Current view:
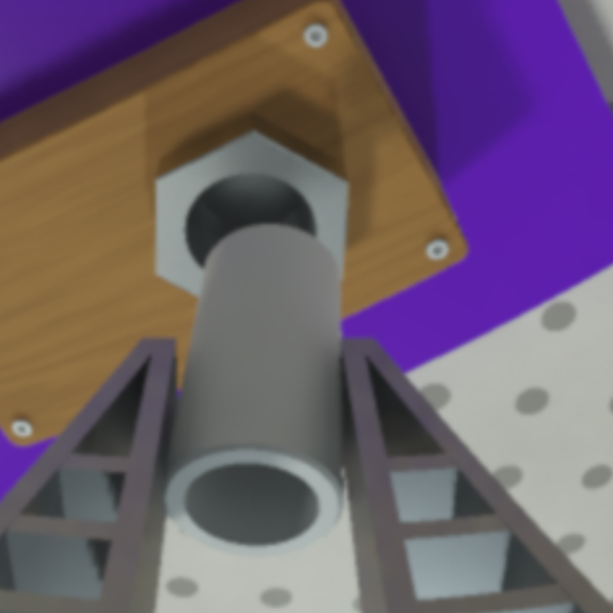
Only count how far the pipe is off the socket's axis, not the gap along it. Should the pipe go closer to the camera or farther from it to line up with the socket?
Farther
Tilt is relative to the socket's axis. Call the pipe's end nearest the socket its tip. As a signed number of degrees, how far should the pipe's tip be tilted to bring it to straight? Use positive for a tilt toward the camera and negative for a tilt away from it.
-7°
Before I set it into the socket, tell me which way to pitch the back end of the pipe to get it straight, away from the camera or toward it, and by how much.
Toward the camera by 7°
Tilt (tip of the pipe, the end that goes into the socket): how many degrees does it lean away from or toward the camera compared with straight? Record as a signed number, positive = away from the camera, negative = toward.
-7°
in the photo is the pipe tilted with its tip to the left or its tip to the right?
right
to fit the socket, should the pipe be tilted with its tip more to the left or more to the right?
left
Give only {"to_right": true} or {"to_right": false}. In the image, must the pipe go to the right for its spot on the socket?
{"to_right": false}
